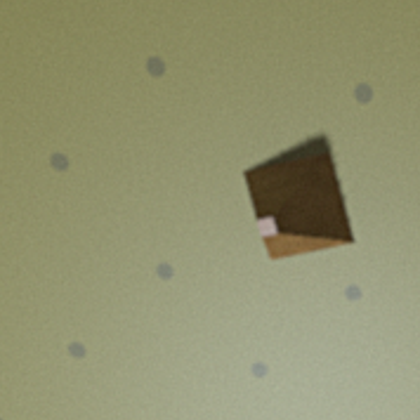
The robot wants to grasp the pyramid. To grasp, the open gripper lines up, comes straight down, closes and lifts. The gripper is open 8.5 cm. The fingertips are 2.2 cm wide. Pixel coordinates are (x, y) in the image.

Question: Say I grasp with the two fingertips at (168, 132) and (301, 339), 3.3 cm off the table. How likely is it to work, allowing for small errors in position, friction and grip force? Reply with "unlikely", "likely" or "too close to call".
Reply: too close to call
